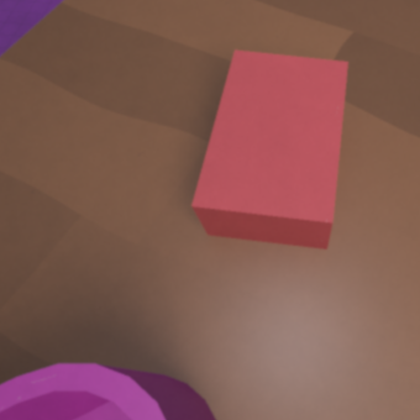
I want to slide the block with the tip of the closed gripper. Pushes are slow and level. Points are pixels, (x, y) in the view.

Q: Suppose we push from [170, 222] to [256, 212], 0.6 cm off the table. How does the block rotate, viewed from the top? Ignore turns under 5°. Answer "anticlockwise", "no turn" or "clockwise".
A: anticlockwise
